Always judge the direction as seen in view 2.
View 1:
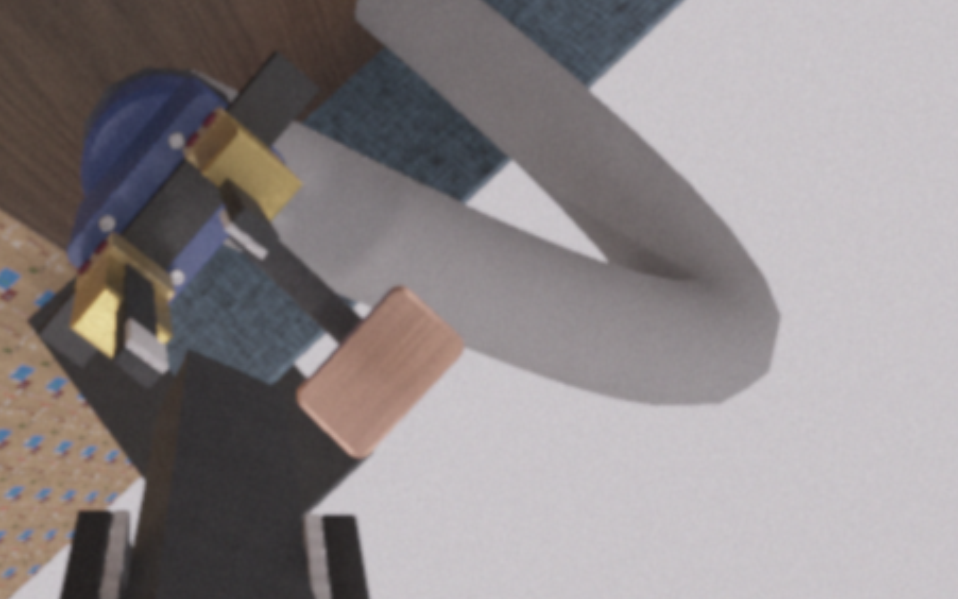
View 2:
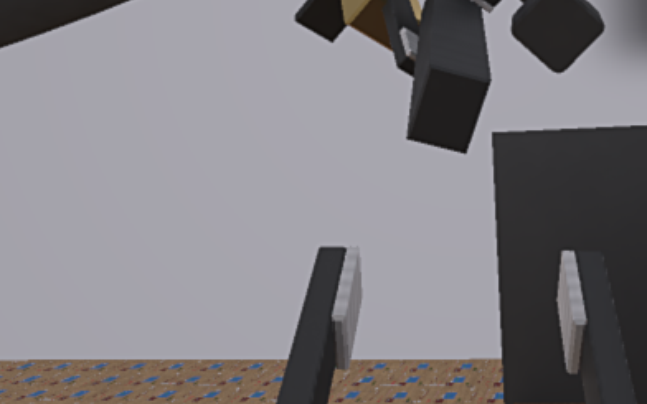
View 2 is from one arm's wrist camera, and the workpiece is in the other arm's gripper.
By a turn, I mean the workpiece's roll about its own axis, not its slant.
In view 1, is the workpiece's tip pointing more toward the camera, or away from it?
Away
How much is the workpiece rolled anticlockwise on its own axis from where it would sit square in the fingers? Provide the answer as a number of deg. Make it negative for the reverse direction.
23
